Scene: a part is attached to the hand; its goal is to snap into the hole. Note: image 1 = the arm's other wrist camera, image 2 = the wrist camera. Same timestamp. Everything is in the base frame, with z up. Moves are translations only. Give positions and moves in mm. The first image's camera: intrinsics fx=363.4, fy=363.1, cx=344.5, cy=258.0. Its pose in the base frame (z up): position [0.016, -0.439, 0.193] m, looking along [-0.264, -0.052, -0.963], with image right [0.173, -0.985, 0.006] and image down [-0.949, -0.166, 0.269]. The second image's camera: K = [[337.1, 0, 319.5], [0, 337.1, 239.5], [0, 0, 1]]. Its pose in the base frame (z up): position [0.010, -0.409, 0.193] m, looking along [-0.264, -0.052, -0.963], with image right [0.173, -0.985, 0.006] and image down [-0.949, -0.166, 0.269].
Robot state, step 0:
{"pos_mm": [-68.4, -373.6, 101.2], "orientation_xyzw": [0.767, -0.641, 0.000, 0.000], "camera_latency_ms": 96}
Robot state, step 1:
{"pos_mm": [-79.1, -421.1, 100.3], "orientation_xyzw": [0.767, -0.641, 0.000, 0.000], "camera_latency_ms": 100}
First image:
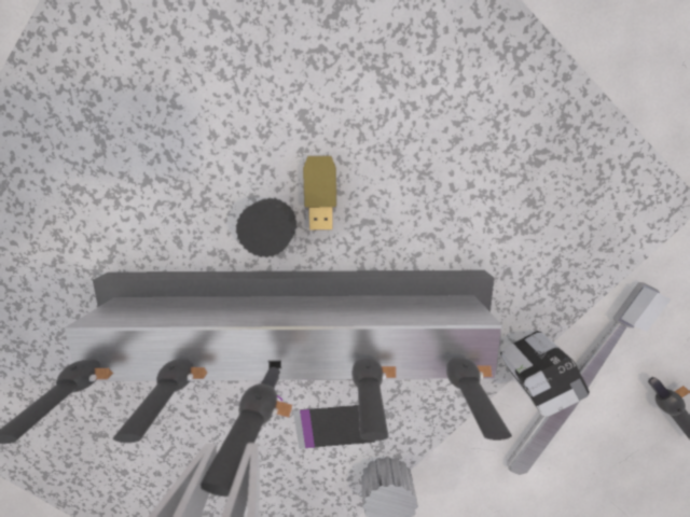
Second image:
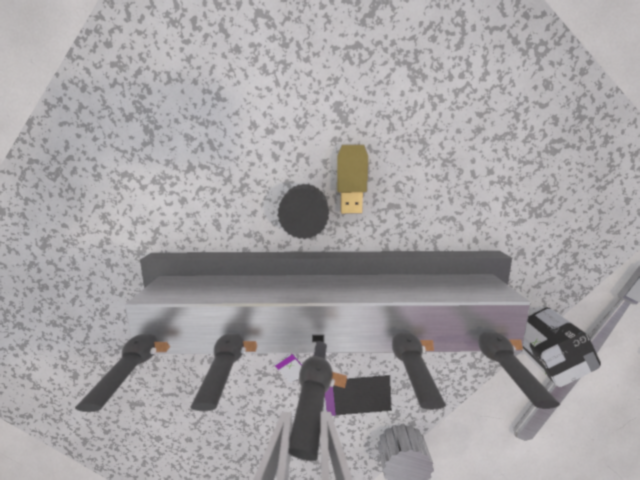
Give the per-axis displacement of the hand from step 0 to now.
[-10.7, -47.5, -0.9]

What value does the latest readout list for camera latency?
100 ms

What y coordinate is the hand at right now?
-421.1
